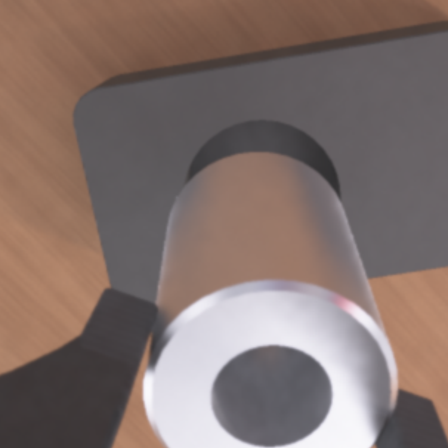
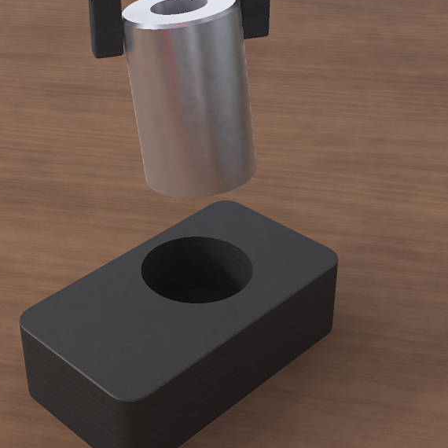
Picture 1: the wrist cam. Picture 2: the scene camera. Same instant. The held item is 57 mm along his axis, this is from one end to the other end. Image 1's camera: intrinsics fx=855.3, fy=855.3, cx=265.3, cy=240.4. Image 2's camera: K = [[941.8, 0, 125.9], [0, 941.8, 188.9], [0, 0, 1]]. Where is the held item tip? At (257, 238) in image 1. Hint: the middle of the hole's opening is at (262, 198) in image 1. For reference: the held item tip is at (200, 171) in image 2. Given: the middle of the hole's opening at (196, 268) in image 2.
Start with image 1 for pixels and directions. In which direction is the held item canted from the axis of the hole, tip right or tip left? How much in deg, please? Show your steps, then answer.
Tip at (257, 238)
50 mm back along its center line: (269, 370)
If it were straight, that would be at (254, 333)
The difference has a component of 15.1 px right
At about 6.59 px/mm, that's 15.1 / 6.59 = 2.3 mm
Its back end leans asin(2.3 / 50) = 3° that way, so its tip points left
Answer: 3 deg left

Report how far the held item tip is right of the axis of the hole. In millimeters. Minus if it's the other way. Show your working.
Tip at (257, 238), hole at (262, 198)
Gap along the axis ≈ 41.1 mm
Pushed straight in, it lands at (258, 191)
Its miss has a component of 3.0 px left
Scale that way ≈ 3.96 px/mm
Offset = 3.0 / 3.96 = 0.8 mm
Answer: -0.8

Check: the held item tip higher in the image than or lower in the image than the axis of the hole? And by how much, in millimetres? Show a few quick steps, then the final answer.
Tip at (257, 238), hole at (262, 198)
Gap along the axis ≈ 41.1 mm
Pushed straight in, it lands at (258, 191)
Its miss has a component of 7.1 px up in the image
Scale that way ≈ 3.85 px/mm
Offset = 7.1 / 3.85 = 1.8 mm
Answer: 1.8 mm higher

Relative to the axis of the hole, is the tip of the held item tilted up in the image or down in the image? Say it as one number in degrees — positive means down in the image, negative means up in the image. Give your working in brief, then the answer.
Tip at (257, 238)
50 mm back along its center line: (269, 370)
If it were straight, that would be at (254, 333)
The difference has a component of 38.3 px down in the image
At about 6.05 px/mm, that's 38.3 / 6.05 = 6.3 mm
Its back end leans asin(6.3 / 50) = 7° that way, so its tip points up in the image
Answer: -7
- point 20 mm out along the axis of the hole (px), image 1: (261, 219)
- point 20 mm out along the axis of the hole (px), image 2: (196, 222)
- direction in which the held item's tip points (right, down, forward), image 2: [0.15, 0.88, 0.45]
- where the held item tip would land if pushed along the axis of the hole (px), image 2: (201, 270)
